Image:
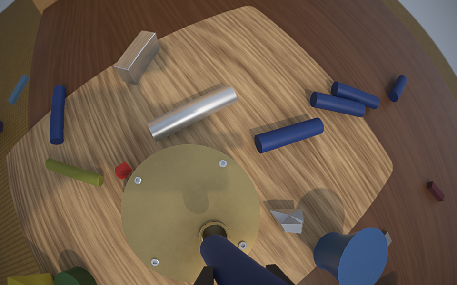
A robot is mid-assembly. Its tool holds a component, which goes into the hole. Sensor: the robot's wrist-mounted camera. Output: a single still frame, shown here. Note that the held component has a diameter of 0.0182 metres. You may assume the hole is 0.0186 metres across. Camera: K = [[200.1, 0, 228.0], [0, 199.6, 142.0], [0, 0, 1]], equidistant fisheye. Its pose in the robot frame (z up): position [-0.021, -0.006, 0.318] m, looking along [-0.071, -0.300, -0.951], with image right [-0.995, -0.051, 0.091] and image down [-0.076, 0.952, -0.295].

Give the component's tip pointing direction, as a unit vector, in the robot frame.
[0.20, -0.06, -0.98]
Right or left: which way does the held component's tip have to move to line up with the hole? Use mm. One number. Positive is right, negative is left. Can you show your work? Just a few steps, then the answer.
Tip at (215,249), hole at (214,236)
Gap along the axis ≈ 36.5 mm
Pushed straight in, it lands at (214,238)
Its miss has a component of 0.4 px left
Scale that way ≈ 1.33 px/mm
Offset = 0.4 / 1.33 = 0.3 mm
=> 0.3
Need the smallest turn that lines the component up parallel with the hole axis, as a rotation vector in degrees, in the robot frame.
[3, 12, 0]
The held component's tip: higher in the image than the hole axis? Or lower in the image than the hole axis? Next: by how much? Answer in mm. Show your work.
Tip at (215,249), hole at (214,236)
Gap along the axis ≈ 36.5 mm
Pushed straight in, it lands at (214,238)
Its miss has a component of 1.7 px down in the image
Scale that way ≈ 1.26 px/mm
Offset = 1.7 / 1.26 = 1.3 mm
=> Lower, 1.3 mm
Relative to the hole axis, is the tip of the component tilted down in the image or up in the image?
Up
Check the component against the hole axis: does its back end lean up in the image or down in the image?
Down
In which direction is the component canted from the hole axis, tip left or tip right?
Left
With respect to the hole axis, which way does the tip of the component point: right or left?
Left
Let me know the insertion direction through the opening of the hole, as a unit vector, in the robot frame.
[0.00, 0.00, -1.00]
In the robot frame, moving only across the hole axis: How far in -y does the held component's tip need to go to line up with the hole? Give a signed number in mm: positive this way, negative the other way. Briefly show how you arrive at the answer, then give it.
Move right ≈ 0.3 mm, along [-1.00, -0.05, 0.00]
Move down in the image ≈ -1.4 mm, along [-0.05, 1.00, 0.00]
y: 0.3 × -0.05 + -1.4 × 1.0 = -1.4 mm
=> 1.4
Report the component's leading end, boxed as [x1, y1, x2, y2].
[200, 234, 230, 262]
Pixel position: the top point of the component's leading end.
(215,234)
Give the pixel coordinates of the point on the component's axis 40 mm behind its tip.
(238,275)
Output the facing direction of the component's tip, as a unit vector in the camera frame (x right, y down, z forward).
[-0.29, 0.22, 0.93]
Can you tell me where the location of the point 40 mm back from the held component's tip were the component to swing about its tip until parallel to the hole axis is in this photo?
(218,271)
